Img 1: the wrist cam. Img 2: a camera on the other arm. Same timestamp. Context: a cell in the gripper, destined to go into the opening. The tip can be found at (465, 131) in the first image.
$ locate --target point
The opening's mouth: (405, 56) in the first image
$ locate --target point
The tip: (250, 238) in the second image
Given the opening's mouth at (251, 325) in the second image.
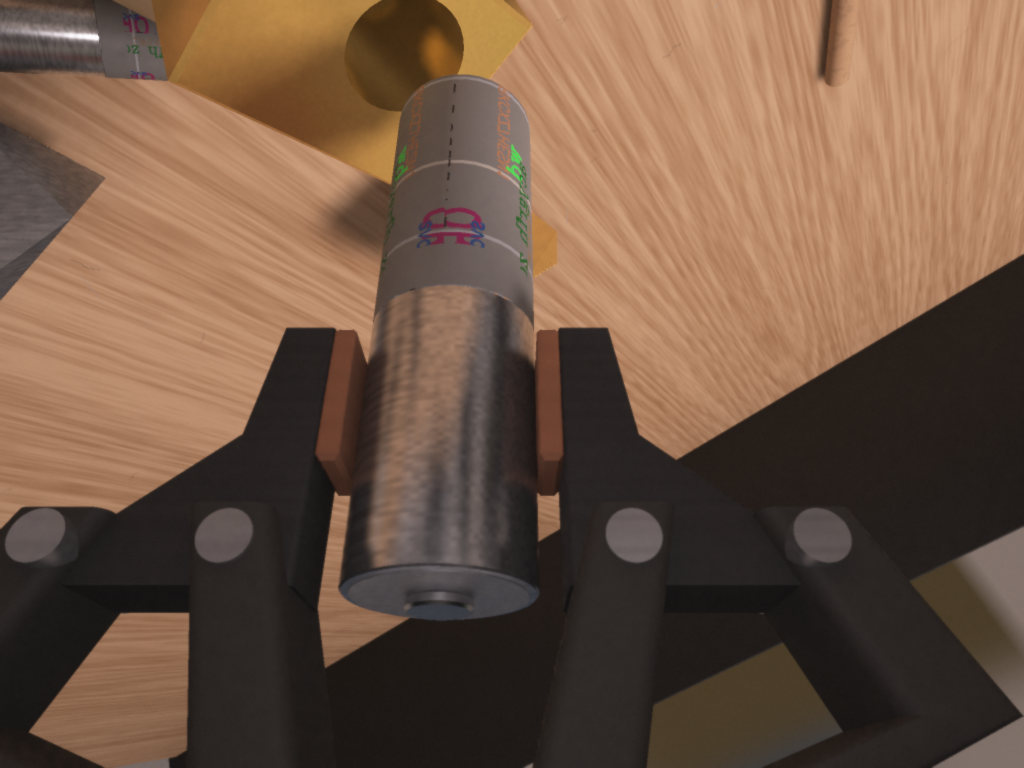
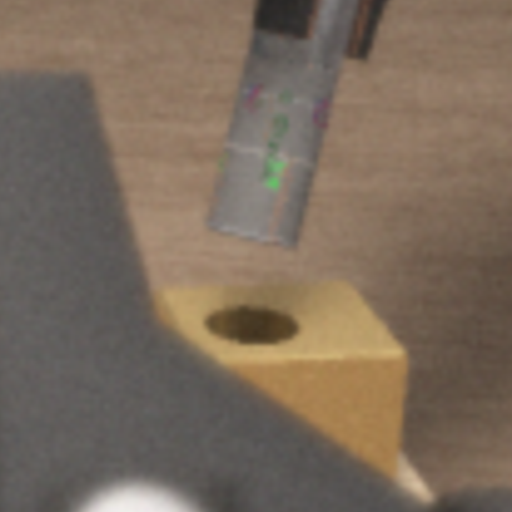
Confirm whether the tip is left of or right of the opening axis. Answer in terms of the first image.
right
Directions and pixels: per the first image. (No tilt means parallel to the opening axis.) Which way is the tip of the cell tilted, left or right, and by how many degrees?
Right, 20 degrees
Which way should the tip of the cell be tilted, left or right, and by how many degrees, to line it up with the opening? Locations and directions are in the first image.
Left, 20 degrees
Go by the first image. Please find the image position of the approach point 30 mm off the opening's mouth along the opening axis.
(470, 182)
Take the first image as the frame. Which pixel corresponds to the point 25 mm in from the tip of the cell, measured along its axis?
(457, 265)
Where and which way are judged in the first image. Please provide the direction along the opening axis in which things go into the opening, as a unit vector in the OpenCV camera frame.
[-0.36, -0.79, 0.49]
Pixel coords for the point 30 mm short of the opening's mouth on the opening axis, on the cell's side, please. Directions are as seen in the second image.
(259, 187)
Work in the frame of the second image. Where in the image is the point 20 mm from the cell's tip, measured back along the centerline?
(274, 140)
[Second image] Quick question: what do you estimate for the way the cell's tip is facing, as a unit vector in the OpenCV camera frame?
[-0.22, 0.97, 0.07]
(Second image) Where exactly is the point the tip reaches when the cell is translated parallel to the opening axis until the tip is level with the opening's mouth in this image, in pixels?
(244, 329)
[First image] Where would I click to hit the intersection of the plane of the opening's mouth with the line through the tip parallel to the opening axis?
(422, 52)
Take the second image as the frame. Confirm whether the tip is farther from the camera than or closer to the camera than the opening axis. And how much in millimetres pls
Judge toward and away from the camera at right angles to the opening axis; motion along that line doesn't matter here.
2.4 mm closer
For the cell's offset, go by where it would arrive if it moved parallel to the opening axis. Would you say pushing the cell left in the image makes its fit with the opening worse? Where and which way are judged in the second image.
Yes
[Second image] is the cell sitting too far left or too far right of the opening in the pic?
too far left
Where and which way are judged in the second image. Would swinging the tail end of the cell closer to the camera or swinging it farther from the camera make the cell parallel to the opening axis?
closer
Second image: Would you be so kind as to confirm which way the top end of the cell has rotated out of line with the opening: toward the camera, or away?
Away
